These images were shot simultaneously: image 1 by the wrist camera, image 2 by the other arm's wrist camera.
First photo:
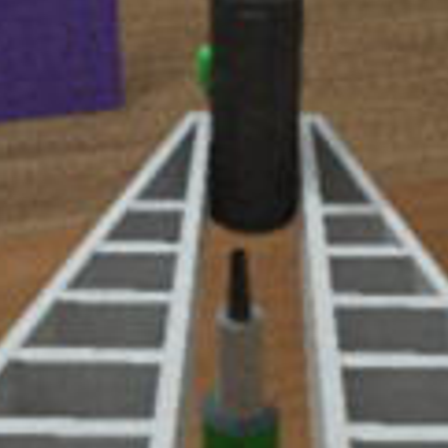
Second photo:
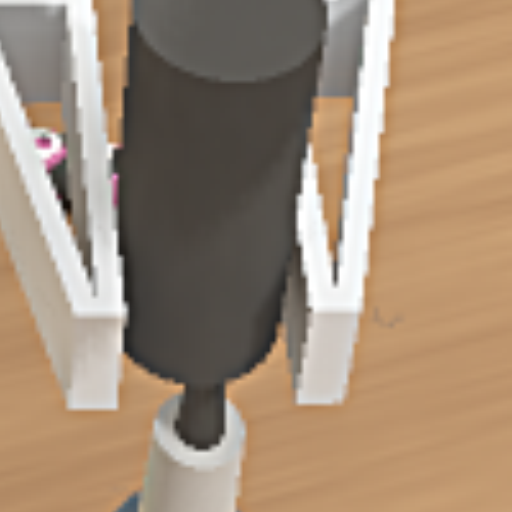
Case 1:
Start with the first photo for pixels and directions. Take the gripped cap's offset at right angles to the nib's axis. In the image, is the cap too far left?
No
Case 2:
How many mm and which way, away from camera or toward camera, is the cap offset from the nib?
1.3 mm away from the camera.
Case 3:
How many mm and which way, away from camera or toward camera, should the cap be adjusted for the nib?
1.3 mm toward the camera.
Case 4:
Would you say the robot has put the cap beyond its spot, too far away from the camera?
Yes
